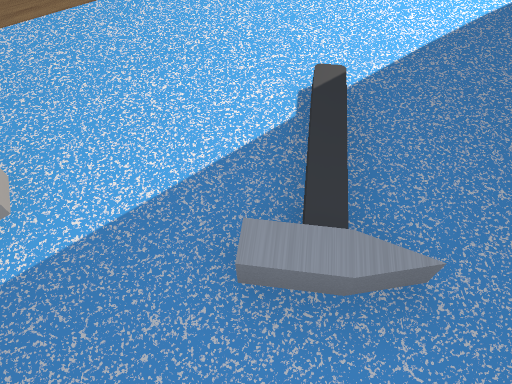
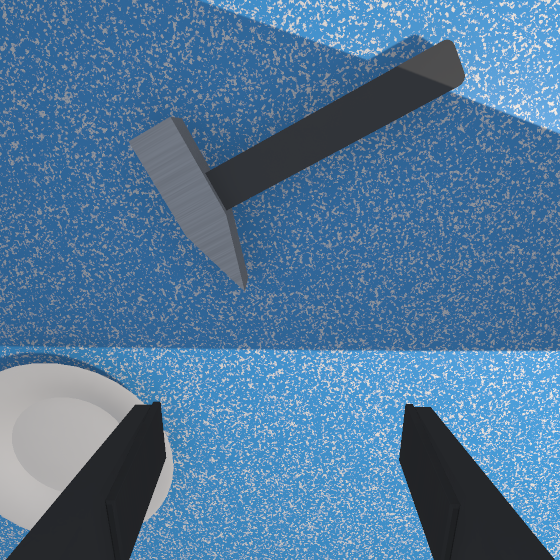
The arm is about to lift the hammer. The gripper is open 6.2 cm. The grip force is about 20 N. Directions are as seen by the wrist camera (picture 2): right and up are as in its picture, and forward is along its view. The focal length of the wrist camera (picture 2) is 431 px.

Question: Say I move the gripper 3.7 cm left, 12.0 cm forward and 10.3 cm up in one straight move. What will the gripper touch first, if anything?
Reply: Nothing

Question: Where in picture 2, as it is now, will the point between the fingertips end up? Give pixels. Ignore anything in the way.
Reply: (213, 161)

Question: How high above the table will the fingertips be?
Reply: 3.2 cm
